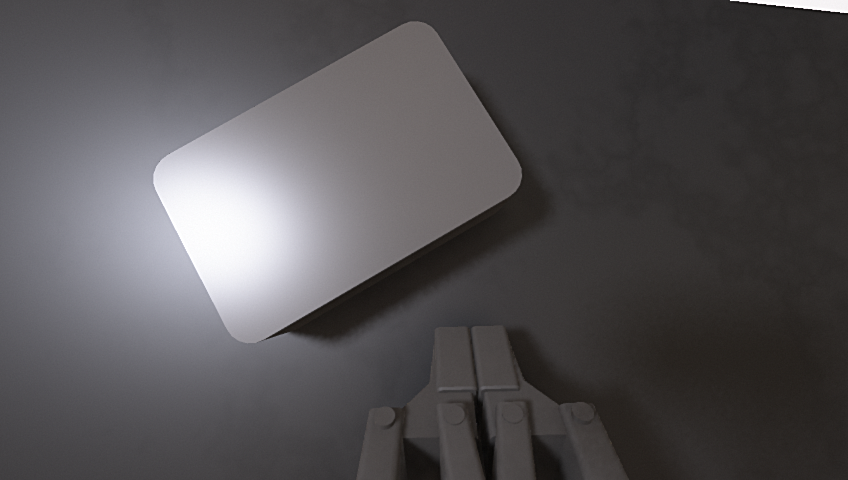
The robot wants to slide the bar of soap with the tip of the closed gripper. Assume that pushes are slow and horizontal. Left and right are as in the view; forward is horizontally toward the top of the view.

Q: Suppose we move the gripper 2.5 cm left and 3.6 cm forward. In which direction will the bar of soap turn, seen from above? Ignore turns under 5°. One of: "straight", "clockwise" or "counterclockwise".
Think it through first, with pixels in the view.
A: The push goes from (469, 353) to (383, 231).
In the view, it goes mostly up.
The center of mass is at (346, 187). Projected to the push's height, it's at (349, 190).
The push's line passes through the center of mass.
Pushing up, through the center of mass, slides it with almost no turn.
Answer: straight

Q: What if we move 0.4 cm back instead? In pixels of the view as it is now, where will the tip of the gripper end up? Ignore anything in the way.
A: (469, 366)

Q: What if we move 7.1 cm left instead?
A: (228, 352)

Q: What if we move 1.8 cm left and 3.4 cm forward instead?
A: (408, 237)

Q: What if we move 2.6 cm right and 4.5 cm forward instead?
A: (553, 202)
